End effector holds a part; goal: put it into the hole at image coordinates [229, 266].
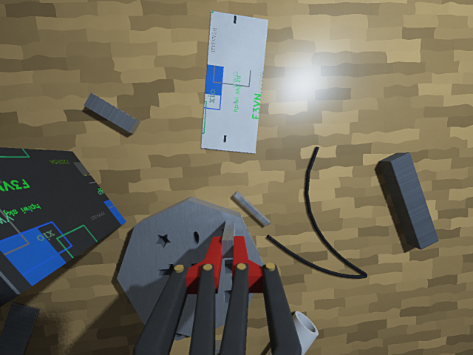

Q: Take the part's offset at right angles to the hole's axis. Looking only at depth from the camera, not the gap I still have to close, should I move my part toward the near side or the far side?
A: Toward the far side.
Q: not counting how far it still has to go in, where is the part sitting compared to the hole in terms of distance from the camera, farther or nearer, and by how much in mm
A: nearer, 36.4 mm
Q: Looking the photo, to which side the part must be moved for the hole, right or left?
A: Left
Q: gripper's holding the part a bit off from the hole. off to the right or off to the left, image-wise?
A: to the right
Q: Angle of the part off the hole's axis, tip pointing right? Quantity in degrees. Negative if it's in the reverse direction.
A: 6
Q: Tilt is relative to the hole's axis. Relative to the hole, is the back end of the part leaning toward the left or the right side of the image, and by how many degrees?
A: Toward the left side, 6 degrees
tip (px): [230, 227]
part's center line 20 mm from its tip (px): [229, 236]
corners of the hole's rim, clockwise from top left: [224, 259], [233, 259], [234, 272], [225, 273]
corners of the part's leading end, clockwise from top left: [226, 220], [234, 220], [235, 233], [226, 234]
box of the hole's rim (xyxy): [224, 259, 234, 273]
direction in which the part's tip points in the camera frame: [0.01, -0.10, 1.00]
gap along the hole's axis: 1.8 mm
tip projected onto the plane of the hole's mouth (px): [230, 226]
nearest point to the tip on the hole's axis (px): [229, 267]
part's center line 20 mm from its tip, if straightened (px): [232, 236]
